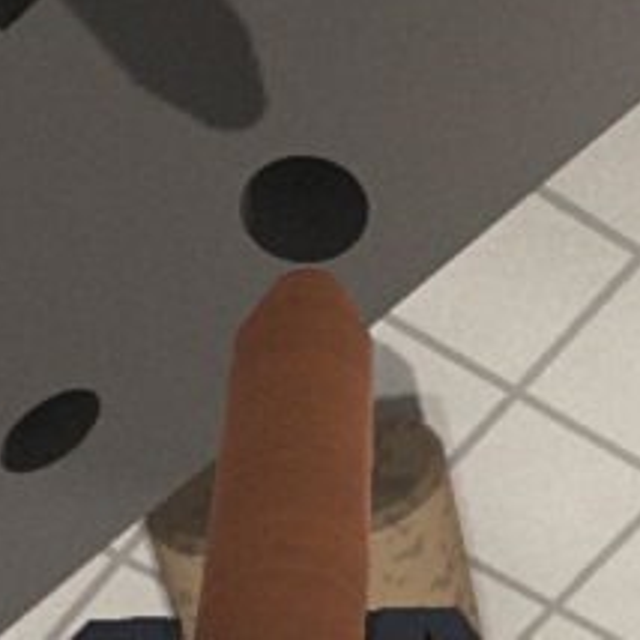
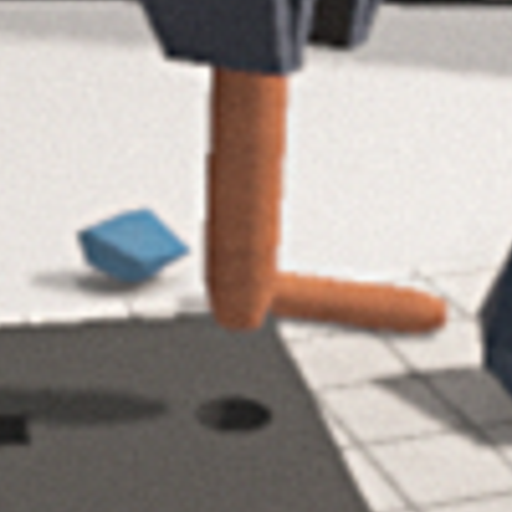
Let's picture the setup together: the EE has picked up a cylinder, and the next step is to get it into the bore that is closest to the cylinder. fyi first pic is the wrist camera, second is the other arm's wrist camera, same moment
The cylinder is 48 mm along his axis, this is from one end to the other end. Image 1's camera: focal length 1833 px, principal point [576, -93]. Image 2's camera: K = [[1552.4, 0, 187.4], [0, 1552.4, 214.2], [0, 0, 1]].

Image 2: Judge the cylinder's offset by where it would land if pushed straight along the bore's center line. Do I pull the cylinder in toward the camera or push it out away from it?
Pull it in toward the camera, 1.4 mm.
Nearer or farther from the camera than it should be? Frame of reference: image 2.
farther
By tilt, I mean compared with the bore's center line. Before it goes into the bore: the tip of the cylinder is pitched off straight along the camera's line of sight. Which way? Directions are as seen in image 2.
Toward the lens
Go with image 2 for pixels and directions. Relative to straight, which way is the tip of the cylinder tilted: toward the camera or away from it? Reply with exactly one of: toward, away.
toward
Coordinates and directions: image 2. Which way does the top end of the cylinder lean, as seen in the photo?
Right
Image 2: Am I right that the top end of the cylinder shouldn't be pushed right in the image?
Yes
